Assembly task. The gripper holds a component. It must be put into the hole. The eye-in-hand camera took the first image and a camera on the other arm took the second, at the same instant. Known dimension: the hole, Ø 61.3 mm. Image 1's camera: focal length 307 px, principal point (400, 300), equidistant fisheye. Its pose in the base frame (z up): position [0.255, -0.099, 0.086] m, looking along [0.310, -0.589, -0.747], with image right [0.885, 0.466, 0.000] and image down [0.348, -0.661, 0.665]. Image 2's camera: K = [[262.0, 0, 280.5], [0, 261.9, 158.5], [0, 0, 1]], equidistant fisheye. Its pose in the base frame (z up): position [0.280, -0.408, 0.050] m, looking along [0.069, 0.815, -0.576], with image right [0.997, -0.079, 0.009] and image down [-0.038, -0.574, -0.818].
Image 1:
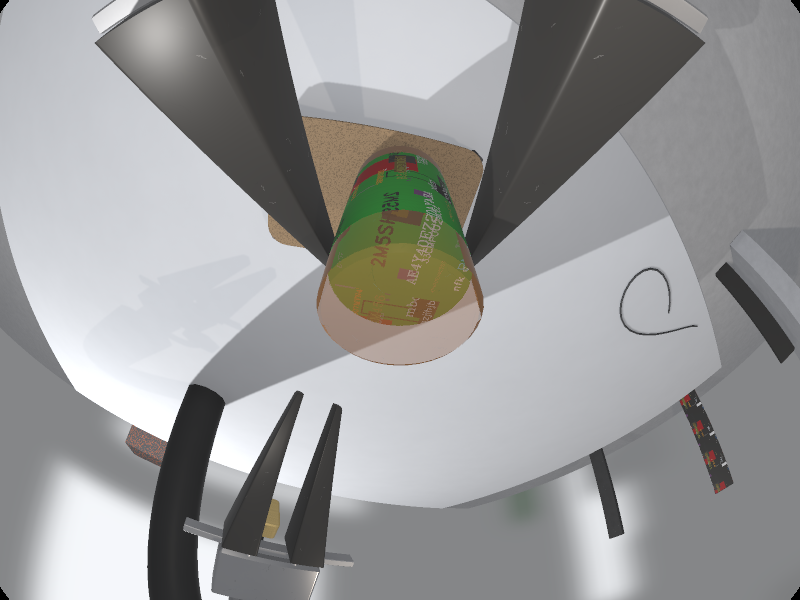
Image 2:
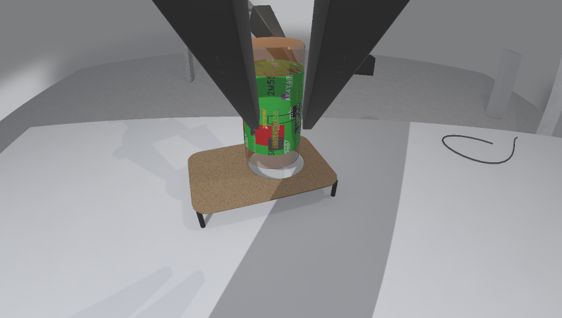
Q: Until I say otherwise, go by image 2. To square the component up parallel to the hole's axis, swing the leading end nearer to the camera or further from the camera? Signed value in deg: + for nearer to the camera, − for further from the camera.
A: 1
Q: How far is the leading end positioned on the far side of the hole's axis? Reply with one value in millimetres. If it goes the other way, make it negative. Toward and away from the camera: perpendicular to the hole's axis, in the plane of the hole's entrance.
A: 9
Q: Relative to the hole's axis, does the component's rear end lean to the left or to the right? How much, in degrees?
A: 0°
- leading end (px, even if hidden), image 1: (399, 187)
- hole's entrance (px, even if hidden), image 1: (398, 198)
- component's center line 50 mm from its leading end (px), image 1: (399, 220)
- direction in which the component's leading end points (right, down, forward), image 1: [0.00, -0.68, 0.74]
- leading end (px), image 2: (272, 153)
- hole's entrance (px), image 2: (276, 160)
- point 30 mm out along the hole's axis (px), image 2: (276, 136)
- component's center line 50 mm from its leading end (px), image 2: (272, 113)
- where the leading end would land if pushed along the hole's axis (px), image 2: (272, 156)
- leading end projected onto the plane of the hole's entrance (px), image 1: (399, 185)
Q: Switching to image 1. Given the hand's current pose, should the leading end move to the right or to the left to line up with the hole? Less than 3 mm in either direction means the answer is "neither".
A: neither
